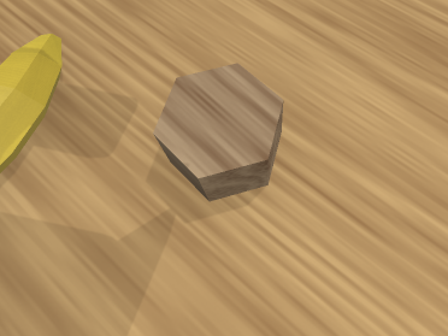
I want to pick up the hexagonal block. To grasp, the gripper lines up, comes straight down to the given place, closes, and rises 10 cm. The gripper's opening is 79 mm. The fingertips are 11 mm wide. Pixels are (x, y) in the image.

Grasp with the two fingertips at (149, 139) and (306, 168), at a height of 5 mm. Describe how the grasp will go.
It's held firmly, and lifts cleanly.
